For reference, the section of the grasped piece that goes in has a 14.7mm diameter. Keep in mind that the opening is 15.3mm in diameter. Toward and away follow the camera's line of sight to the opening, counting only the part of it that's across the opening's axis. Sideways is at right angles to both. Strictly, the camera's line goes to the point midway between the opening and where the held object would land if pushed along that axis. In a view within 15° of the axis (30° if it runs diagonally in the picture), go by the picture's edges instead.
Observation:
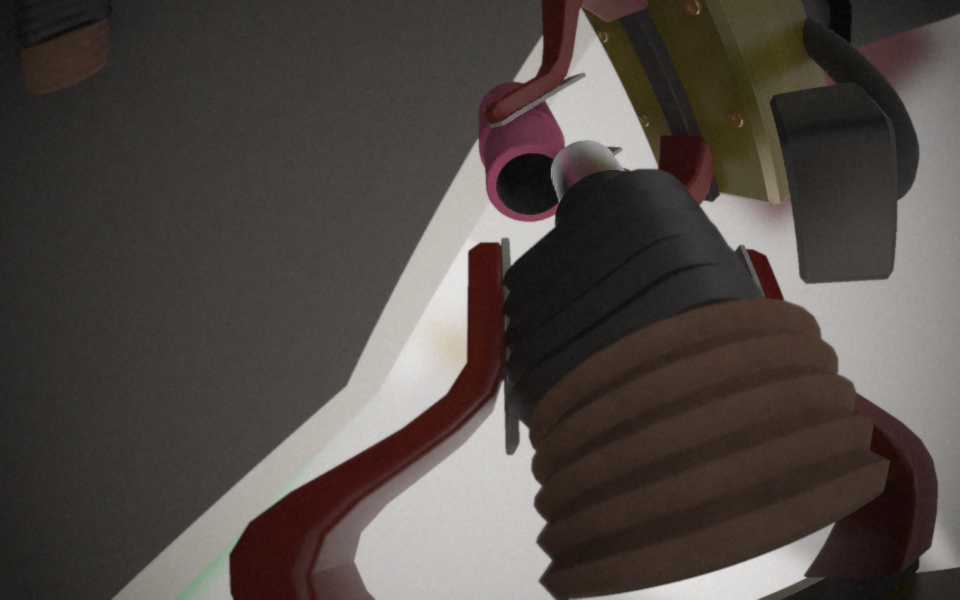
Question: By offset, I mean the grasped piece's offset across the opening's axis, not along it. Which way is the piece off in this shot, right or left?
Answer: It's off to the right.
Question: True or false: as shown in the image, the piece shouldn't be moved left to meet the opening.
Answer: False
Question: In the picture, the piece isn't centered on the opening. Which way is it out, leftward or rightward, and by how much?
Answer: Rightward, 12 mm
